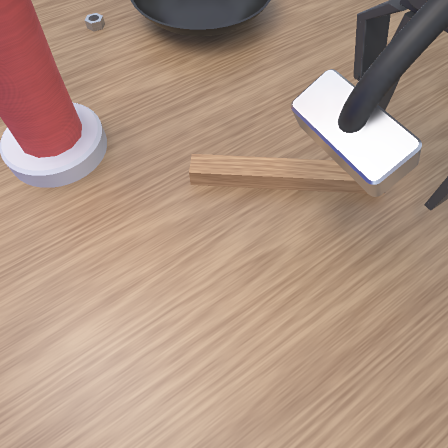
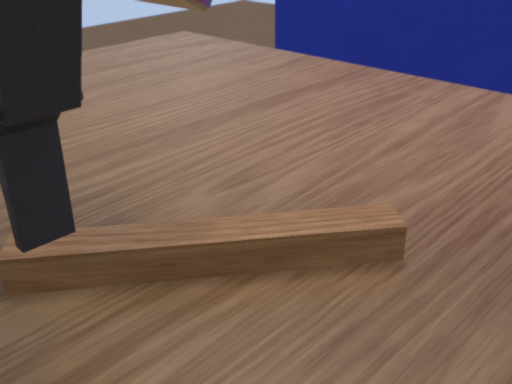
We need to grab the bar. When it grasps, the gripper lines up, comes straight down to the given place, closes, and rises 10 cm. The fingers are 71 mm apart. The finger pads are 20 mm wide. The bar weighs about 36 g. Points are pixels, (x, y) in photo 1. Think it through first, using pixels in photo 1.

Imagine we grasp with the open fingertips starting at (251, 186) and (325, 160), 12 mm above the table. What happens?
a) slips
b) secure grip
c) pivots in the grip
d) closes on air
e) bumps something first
Way in: a finger hits the bar at (247, 174).
Answer: e
